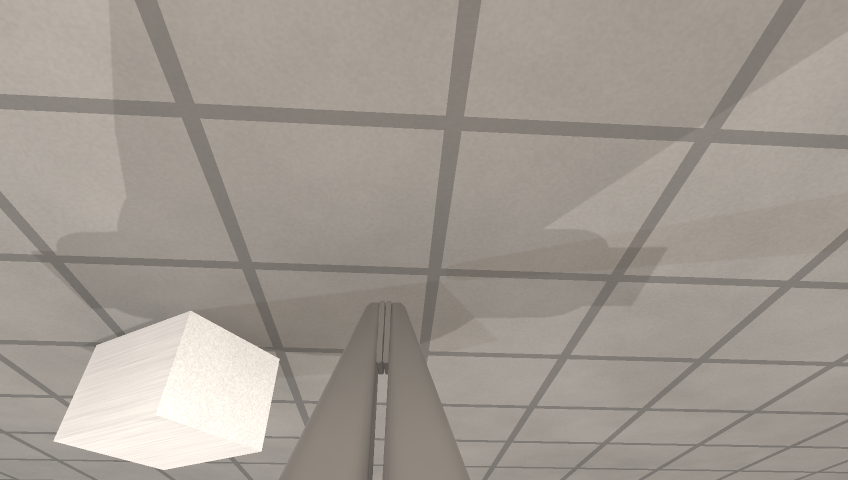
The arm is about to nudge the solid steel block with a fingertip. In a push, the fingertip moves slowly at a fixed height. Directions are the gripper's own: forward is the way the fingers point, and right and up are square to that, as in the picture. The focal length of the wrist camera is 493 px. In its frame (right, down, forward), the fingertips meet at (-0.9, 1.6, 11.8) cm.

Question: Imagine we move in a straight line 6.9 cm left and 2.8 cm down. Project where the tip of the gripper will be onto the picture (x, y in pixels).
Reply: (151, 359)

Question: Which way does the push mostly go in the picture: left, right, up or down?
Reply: left

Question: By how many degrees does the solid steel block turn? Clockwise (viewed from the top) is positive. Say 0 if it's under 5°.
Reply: -43
